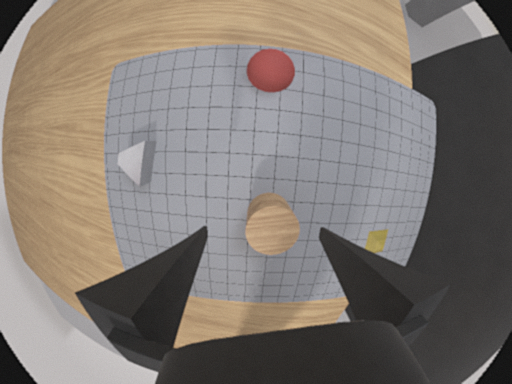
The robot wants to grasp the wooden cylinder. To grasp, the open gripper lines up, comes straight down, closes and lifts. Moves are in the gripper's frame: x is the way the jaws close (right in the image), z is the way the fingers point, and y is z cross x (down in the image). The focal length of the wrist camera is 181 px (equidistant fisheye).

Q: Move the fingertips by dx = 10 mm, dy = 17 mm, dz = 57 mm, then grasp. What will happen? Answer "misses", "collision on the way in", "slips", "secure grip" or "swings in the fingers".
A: secure grip
